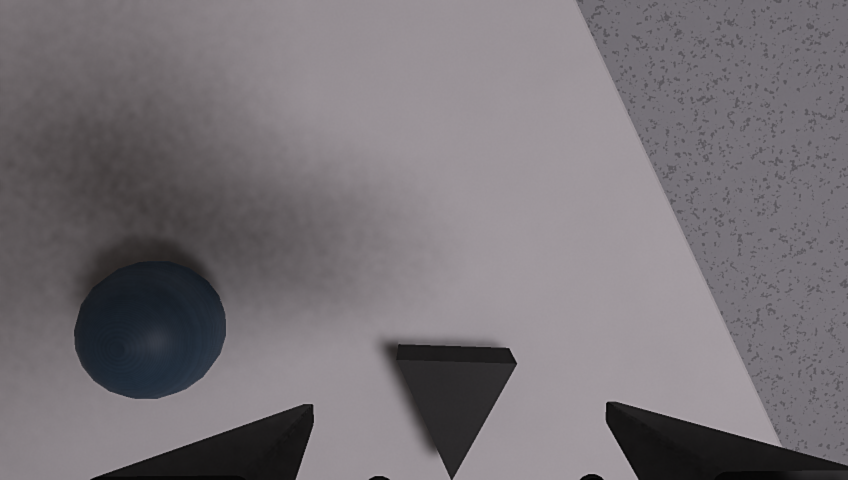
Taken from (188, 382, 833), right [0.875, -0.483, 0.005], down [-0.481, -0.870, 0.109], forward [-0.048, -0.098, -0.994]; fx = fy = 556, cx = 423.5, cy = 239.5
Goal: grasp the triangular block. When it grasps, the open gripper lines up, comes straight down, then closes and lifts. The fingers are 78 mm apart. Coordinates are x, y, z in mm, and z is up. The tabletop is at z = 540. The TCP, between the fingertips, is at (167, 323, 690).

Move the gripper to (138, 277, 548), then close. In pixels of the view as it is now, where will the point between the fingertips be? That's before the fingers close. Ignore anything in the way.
(435, 399)

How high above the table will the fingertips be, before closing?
8 mm

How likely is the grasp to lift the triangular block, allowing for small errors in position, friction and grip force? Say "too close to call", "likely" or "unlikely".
too close to call

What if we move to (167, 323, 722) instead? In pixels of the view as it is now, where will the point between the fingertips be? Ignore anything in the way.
(470, 474)

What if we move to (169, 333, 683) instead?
(447, 368)

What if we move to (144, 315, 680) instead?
(399, 459)

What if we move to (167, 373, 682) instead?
(370, 246)

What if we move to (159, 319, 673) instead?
(438, 411)

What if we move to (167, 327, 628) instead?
(443, 335)
